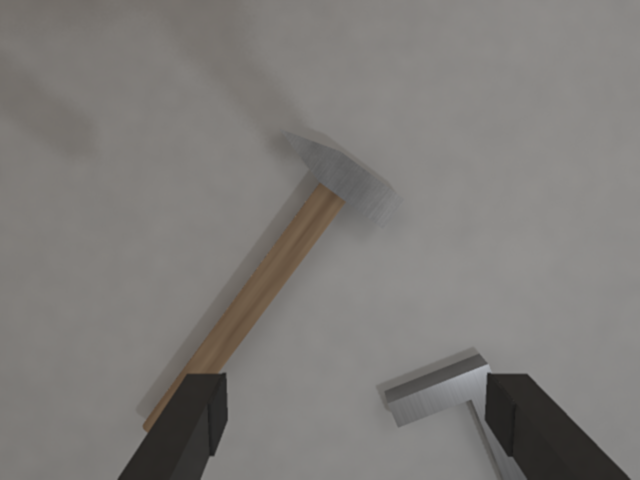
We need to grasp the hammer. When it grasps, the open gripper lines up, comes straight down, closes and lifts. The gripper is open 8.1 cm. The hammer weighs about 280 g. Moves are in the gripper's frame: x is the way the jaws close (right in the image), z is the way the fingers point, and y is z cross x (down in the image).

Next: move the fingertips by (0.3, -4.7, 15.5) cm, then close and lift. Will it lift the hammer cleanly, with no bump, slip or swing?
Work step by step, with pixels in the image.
Open fingertips: (279, 206) and (410, 205)
Their height above the table: 1.3 cm
Way in: clear.
The fingers overlap it by 0.9 cm from their tips.
Width at the pads: 6.6 cm
Once gripped, the pads press on it about 10° from head-on.
Weight: about 280 g
Center of mass: (332, 199), 1.4 cm horizontally from the middle of where it's gripped
The pads can hold that.
Answer: Yes

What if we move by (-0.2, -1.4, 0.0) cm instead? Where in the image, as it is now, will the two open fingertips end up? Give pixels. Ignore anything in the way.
(219, 352) and (480, 352)

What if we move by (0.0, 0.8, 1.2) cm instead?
(235, 401) and (472, 401)

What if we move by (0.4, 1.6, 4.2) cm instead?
(259, 383) and (459, 383)

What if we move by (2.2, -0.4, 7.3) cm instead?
(306, 314) and (482, 314)
